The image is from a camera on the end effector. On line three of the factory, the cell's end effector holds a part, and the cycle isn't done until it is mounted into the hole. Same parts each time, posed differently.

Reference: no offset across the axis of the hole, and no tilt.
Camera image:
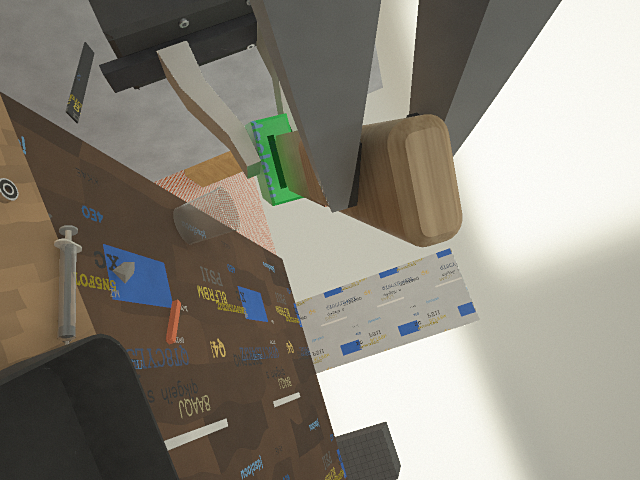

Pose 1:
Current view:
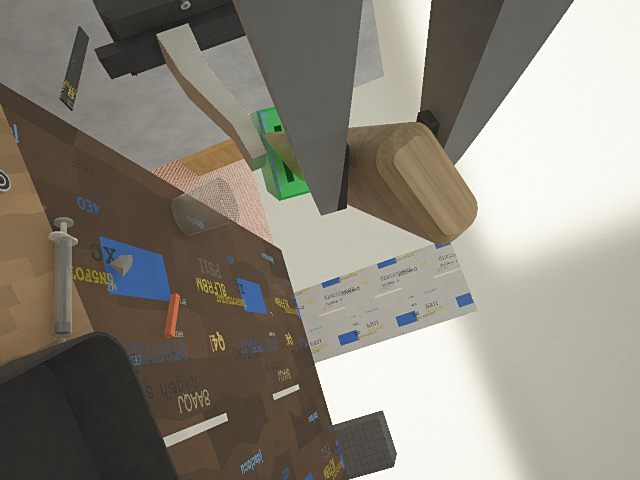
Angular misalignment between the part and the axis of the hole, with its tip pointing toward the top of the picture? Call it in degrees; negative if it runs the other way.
0

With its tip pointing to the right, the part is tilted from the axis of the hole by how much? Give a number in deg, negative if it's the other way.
0

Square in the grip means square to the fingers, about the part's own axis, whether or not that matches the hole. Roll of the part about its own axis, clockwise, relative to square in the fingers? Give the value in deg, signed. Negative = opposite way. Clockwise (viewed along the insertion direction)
-25

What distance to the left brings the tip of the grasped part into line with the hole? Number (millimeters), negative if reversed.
-1.9

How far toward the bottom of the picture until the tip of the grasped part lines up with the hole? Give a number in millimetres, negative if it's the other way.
-0.8

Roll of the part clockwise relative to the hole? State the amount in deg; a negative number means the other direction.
-25

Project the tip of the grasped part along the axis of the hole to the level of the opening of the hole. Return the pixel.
(280,155)

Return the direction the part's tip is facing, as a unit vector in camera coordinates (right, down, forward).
[-0.24, -0.21, 0.95]
